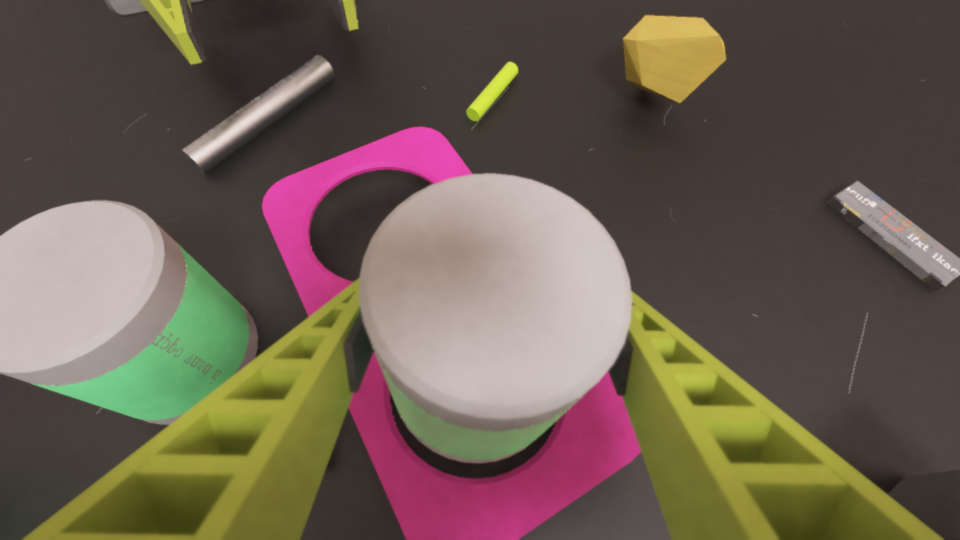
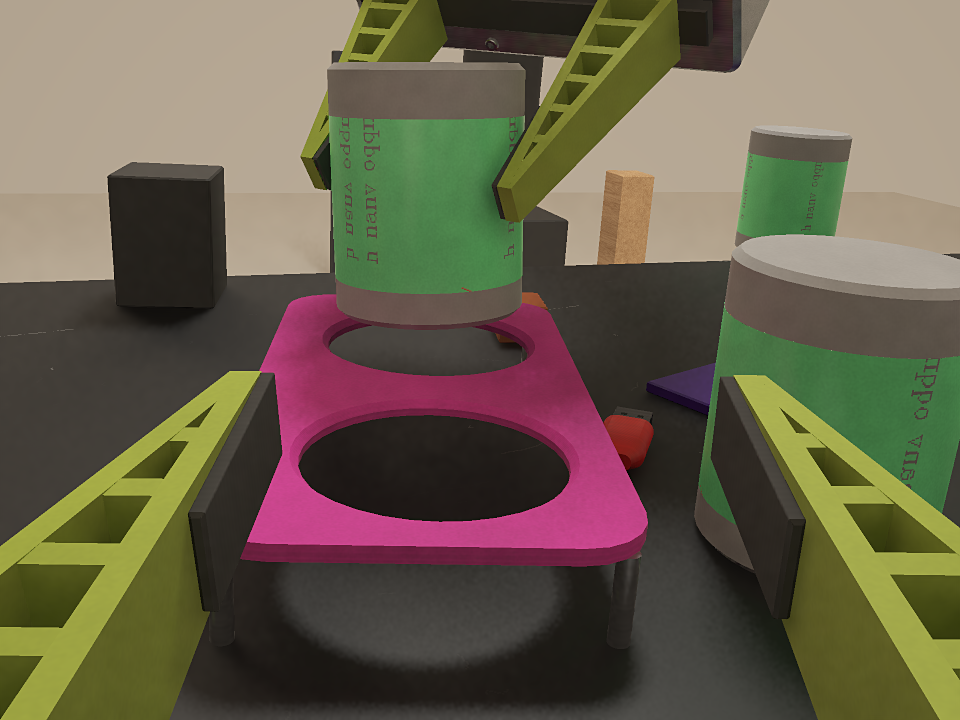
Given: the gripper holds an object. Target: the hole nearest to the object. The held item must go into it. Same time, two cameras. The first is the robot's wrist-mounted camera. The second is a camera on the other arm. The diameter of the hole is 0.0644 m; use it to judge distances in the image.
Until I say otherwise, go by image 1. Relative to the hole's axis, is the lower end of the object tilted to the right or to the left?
Left
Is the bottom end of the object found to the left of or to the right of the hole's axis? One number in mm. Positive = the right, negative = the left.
0
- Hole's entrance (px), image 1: (475, 383)
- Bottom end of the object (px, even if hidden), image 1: (476, 374)
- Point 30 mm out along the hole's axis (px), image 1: (475, 357)
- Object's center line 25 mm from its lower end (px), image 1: (481, 351)
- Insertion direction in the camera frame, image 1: [0.00, 0.49, 0.87]
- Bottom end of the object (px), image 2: (429, 307)
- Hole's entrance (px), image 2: (429, 339)
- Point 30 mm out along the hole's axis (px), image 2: (433, 248)
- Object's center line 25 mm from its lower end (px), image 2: (428, 229)
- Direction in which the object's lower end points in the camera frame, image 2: [0.00, 0.96, 0.29]
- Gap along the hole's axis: 11 mm
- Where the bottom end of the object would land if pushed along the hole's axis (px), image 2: (428, 339)
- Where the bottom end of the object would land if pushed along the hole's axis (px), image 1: (476, 382)
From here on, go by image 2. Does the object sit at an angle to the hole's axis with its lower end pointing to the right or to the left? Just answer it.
Right
